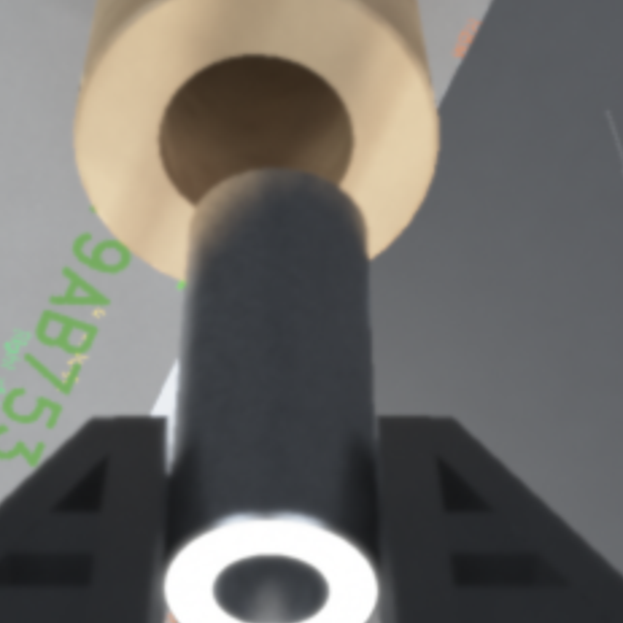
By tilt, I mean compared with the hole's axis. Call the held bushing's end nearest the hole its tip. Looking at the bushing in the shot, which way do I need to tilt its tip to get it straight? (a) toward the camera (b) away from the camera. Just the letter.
b

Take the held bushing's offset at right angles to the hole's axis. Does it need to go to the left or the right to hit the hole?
left

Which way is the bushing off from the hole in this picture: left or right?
right

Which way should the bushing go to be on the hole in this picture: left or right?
left

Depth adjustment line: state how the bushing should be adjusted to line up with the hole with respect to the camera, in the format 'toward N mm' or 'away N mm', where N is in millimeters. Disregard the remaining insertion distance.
toward 3 mm

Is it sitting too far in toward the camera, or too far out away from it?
Too far out away from it
